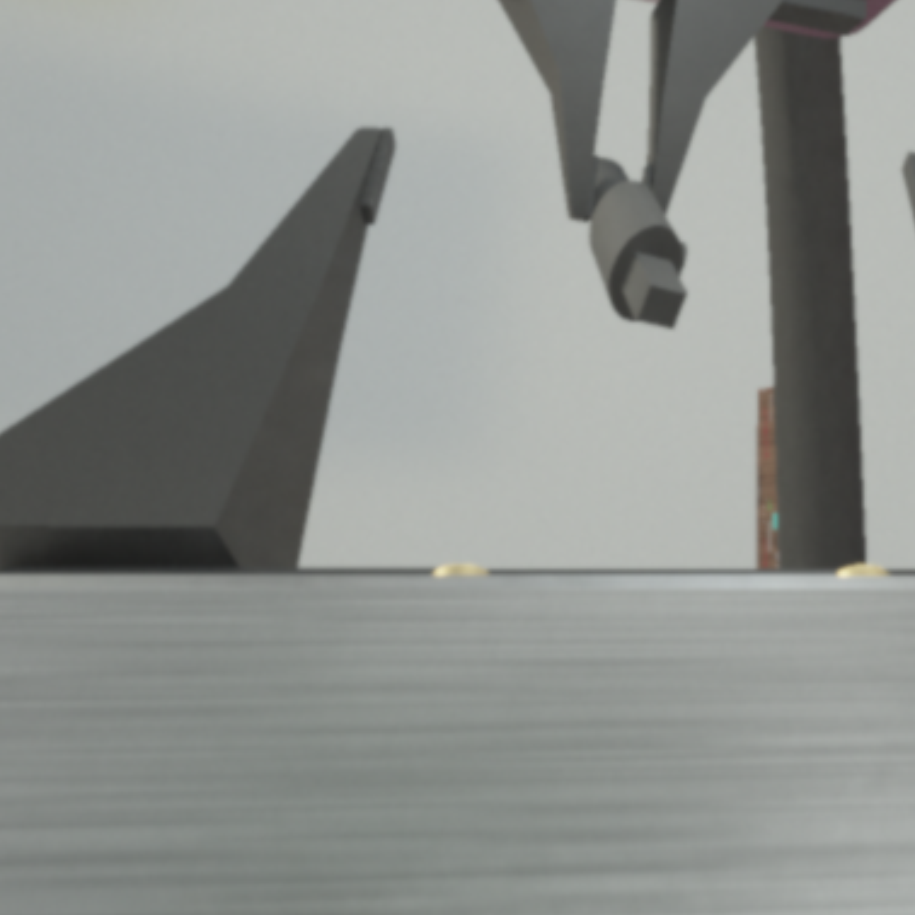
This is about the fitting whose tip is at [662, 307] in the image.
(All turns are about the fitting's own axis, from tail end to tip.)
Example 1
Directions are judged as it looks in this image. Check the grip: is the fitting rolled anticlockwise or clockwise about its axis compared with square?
Clockwise

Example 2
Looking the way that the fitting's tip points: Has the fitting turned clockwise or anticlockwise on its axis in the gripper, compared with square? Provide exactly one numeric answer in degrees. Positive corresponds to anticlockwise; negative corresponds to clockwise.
8
